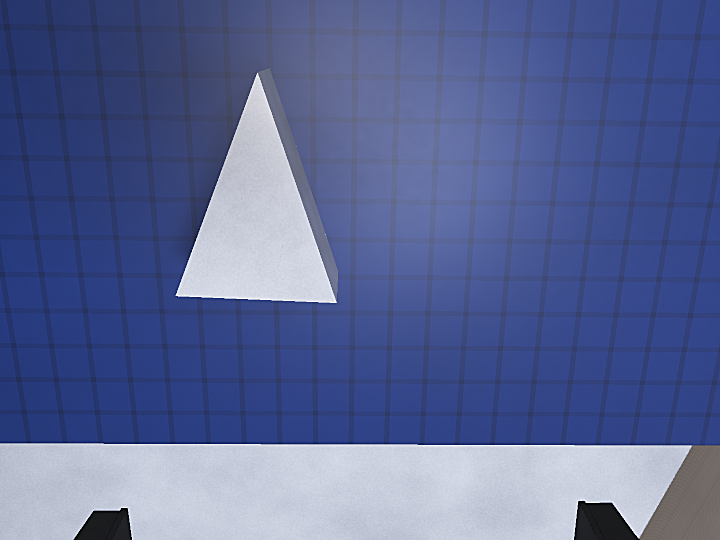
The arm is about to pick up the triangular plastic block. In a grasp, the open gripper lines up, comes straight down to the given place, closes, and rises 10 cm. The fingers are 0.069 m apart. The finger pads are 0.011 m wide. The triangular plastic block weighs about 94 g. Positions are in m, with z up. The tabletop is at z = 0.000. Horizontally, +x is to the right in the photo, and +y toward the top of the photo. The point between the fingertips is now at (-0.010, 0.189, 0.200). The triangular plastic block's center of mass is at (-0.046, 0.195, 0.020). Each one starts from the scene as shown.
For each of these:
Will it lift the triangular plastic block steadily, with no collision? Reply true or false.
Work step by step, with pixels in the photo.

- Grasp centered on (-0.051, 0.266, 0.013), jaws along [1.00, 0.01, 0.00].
Open fingertips: (151, 30) and (334, 29)
Their height above the table: 0.013 m
Way in: clear.
Between the pads: nothing. They close 0.009 m to the side of it.
Answer: false

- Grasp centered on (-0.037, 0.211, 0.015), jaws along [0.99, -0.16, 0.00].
Open fingertips: (198, 161) and (369, 187)
Their height above the table: 0.015 m
Way in: clear.
The fingers overlap it by 0.024 m from their tips.
Width at the pads: 0.031 m
Once gripped, the pads press on it about 20° from head-on.
Weight: about 94 g
Center of mass: (262, 216), 0.018 m horizontally from the middle of where it's gripped
The pads can hold that.
Answer: true
